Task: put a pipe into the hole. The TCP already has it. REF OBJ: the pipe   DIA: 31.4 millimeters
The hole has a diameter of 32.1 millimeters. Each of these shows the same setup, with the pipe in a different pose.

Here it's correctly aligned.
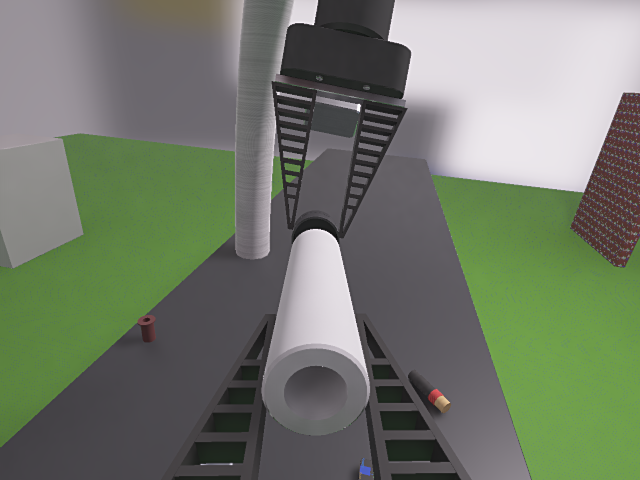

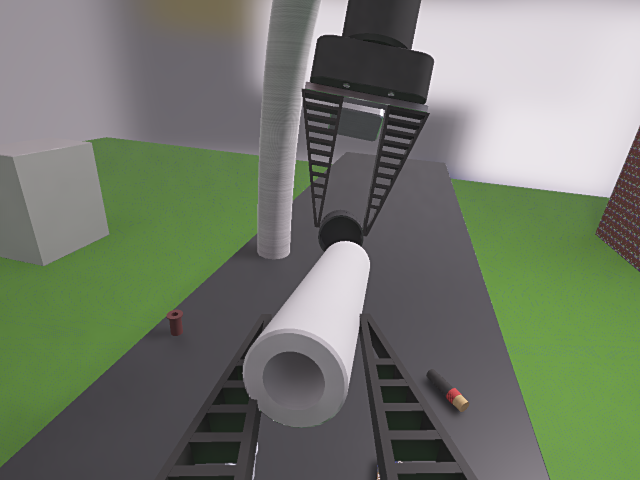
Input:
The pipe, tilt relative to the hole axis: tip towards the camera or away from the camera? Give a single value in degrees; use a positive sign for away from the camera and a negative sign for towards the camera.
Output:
5

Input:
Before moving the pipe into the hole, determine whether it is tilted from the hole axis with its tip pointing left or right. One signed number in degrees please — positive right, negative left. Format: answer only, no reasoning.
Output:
8

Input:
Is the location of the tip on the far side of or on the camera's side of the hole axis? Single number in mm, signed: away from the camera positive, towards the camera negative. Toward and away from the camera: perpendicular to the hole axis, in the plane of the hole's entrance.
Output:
6.2
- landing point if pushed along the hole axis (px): (343, 245)

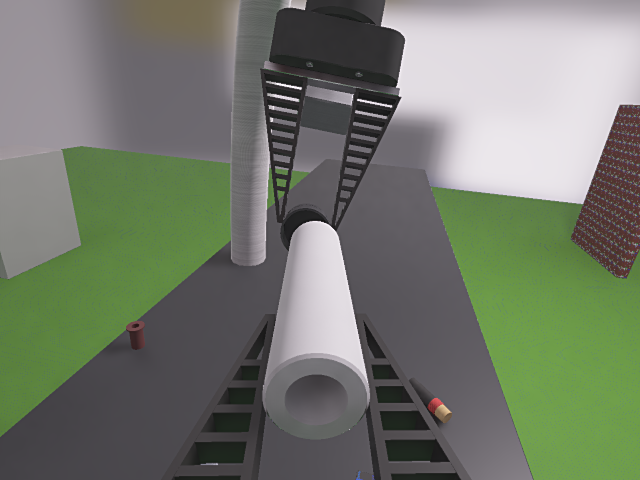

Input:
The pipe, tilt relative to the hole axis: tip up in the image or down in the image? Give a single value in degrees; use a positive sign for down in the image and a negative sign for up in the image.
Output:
-5

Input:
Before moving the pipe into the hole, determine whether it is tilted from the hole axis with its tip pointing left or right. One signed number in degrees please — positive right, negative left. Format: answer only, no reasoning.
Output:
0

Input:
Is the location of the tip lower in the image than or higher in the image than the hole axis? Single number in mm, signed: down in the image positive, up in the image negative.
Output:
3.4
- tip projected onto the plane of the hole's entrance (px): (315, 238)

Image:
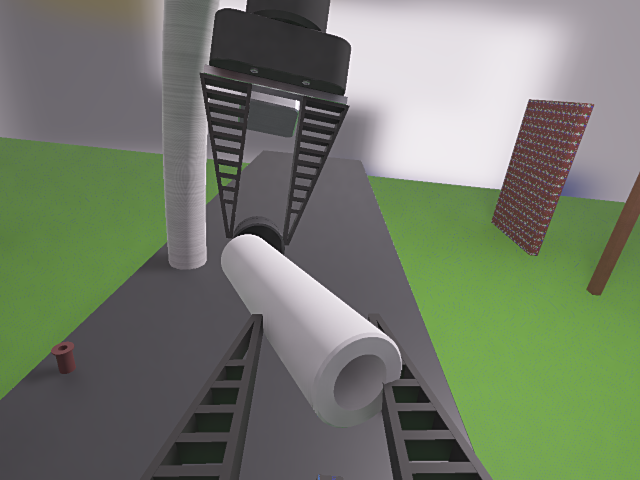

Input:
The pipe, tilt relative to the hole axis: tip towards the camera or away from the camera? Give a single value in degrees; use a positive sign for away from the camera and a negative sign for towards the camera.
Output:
1

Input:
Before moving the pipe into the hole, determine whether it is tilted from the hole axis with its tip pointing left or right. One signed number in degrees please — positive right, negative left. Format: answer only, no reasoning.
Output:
-15

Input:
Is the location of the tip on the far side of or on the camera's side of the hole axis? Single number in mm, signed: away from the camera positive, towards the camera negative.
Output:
2.4
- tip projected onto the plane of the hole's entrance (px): (246, 253)

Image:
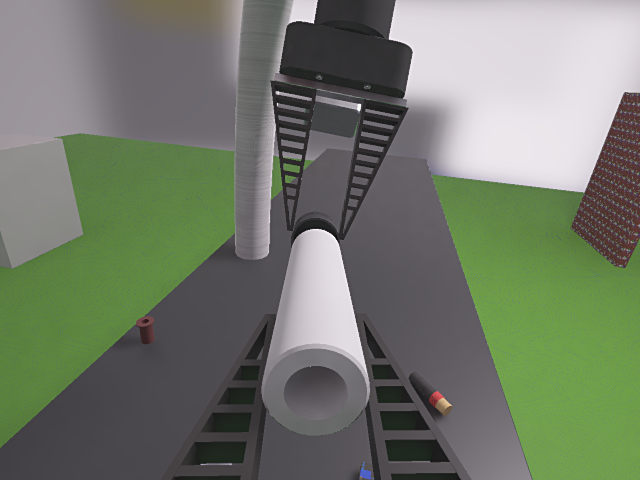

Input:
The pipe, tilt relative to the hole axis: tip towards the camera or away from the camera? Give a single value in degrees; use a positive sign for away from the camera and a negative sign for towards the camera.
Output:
0

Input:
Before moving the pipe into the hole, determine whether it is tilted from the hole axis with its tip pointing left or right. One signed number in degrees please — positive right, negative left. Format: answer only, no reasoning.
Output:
0

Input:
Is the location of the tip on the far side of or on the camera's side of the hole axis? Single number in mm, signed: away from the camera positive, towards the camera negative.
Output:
-0.1
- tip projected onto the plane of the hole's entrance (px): (315, 241)

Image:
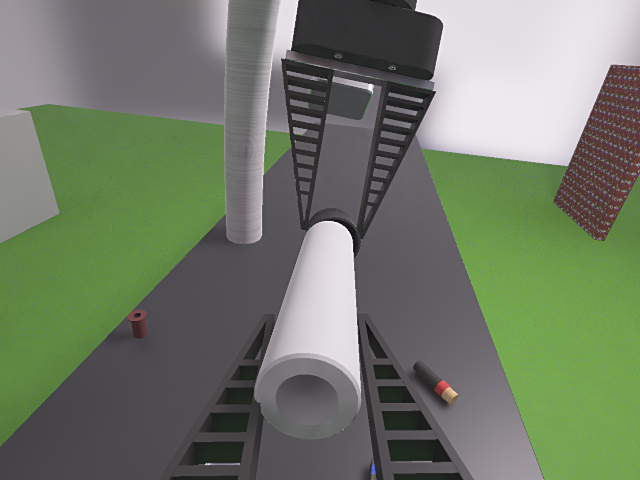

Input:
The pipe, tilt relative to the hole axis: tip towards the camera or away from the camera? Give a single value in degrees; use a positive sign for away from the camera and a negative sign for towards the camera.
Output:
2

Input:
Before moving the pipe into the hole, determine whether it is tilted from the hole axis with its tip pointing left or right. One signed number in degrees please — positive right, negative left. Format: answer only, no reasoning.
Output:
7

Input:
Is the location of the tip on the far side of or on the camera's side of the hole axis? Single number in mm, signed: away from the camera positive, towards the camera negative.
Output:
-1.0
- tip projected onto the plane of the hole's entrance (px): (327, 243)

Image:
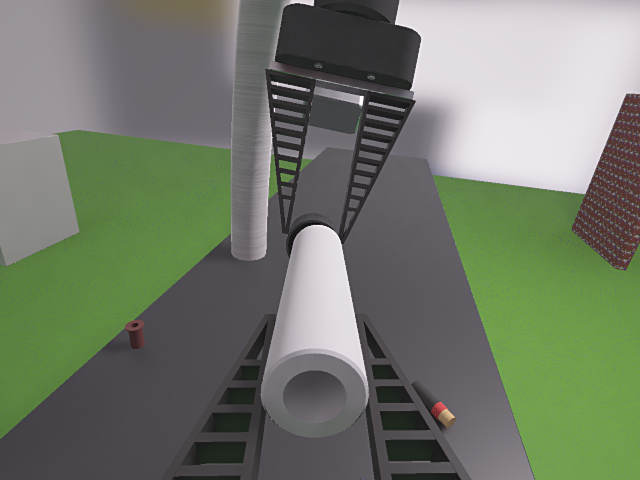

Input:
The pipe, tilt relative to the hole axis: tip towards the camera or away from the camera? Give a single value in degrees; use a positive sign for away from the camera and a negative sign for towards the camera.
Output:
-2

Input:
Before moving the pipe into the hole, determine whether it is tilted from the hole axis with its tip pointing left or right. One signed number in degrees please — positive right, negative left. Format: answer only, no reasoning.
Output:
1

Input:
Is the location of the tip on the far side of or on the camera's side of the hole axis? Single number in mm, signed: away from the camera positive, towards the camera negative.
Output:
0.4
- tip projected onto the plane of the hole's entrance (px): (317, 246)

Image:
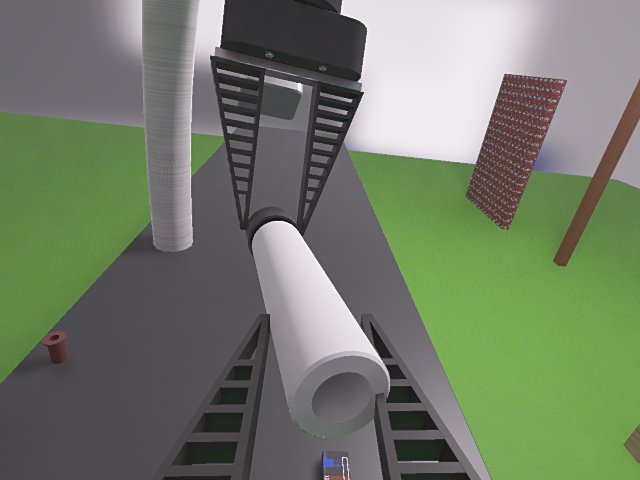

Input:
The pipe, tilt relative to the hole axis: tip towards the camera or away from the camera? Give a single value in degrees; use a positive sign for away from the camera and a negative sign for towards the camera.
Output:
0

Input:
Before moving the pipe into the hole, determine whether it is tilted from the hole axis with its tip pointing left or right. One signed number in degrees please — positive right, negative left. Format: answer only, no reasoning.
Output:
0

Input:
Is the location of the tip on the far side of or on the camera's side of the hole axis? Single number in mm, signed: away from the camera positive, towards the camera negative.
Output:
0.0
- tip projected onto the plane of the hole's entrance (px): (275, 241)
